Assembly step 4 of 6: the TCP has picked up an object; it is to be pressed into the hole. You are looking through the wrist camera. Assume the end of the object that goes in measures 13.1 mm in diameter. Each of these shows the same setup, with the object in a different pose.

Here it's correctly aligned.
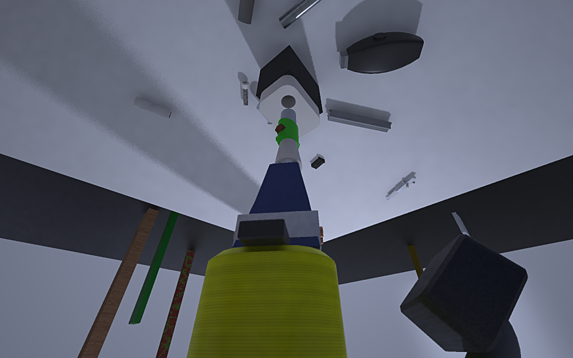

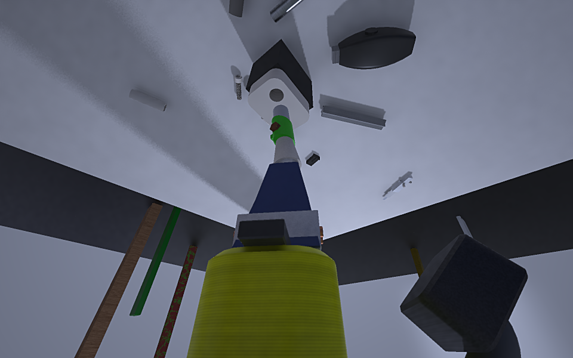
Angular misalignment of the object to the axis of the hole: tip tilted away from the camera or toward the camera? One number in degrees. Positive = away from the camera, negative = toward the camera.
-2
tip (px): (280, 111)
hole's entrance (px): (276, 95)

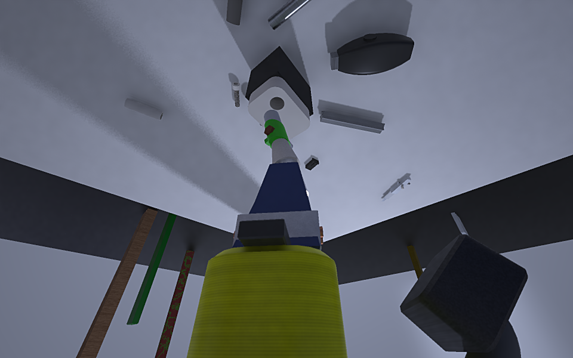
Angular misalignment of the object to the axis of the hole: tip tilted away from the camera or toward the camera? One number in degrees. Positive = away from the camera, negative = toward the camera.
2
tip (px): (271, 116)
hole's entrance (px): (277, 103)

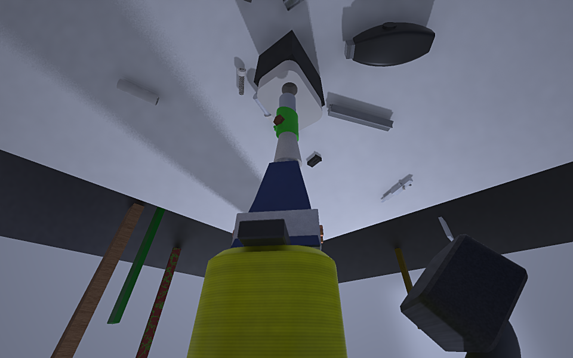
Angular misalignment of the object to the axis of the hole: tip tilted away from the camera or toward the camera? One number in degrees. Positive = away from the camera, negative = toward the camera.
-13
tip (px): (287, 98)
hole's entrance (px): (289, 89)

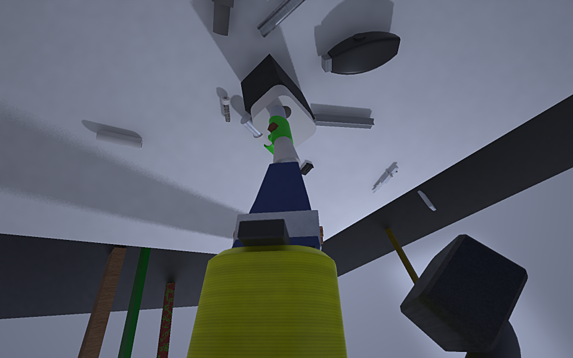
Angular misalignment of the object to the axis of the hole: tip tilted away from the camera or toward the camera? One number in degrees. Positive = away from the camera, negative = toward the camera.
-3
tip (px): (277, 111)
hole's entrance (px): (283, 112)

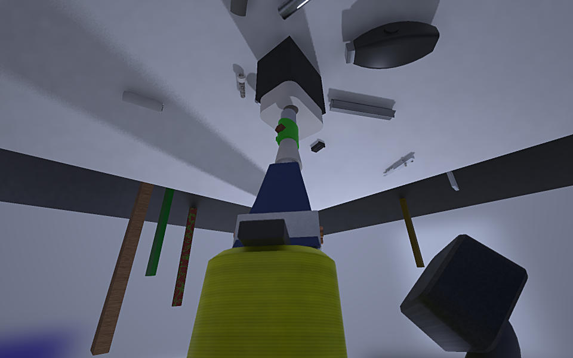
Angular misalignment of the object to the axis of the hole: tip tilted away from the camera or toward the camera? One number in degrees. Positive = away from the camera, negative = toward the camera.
12
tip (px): (288, 114)
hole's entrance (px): (290, 110)

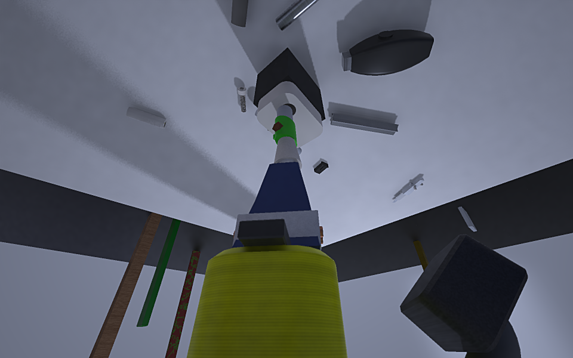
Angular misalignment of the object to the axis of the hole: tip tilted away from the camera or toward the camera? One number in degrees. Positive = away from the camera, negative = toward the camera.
-2
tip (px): (284, 111)
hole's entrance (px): (288, 110)

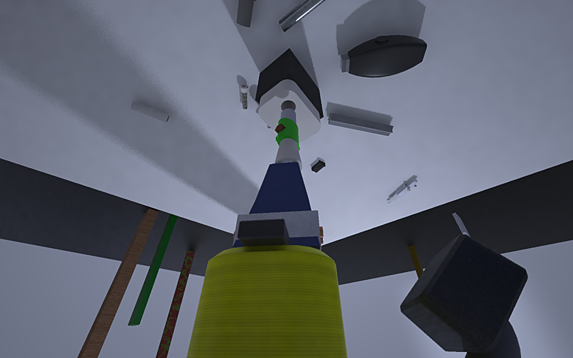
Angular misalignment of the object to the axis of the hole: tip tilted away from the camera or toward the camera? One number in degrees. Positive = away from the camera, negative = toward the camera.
0
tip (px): (288, 114)
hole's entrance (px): (288, 106)
